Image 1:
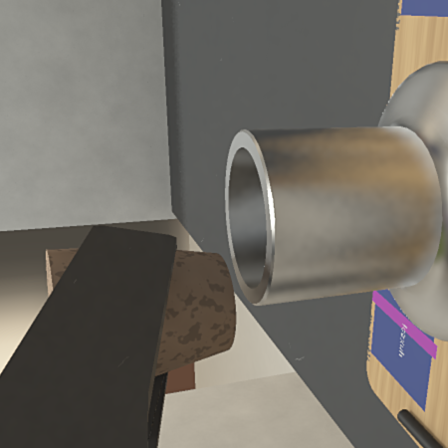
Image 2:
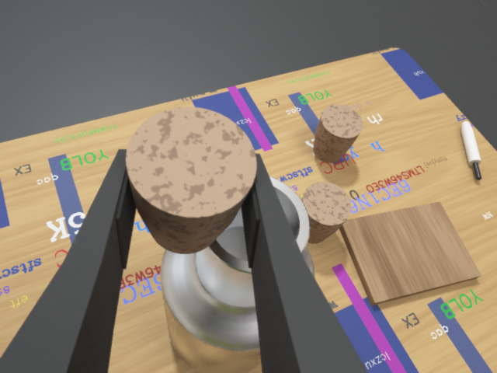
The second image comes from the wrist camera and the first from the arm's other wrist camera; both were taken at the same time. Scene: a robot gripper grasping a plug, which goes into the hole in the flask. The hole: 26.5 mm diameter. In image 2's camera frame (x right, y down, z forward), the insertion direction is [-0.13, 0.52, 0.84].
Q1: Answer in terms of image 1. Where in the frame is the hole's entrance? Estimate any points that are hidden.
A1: (245, 218)

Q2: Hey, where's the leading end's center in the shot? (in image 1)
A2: (220, 301)

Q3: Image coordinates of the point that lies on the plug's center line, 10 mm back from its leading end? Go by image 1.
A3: (171, 307)

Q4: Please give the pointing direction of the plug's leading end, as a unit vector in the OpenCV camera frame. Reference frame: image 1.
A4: [0.89, -0.08, 0.44]

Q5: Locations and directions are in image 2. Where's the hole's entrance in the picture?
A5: (255, 219)

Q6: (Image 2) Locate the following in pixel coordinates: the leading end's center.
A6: (185, 219)

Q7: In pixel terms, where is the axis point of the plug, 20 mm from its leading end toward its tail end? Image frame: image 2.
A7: (189, 184)

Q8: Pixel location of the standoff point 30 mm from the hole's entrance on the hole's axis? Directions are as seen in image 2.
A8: (274, 160)

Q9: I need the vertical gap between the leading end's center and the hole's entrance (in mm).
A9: 4

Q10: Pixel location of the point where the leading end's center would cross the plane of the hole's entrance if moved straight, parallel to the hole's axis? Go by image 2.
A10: (185, 225)

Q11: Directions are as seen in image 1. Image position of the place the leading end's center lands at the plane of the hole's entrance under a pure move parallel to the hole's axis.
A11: (237, 299)

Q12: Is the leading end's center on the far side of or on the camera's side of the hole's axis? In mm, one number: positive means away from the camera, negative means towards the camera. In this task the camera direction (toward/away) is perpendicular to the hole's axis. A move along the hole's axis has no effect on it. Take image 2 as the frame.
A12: -5

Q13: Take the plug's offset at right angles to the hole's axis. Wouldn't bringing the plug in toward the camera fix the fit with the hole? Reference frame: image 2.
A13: No

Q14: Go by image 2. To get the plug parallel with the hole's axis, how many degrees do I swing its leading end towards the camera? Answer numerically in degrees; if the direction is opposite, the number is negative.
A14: 2.6

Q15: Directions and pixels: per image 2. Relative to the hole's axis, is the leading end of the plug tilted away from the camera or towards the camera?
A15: away

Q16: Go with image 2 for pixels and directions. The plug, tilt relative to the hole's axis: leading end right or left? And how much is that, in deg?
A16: 3.6 degrees left
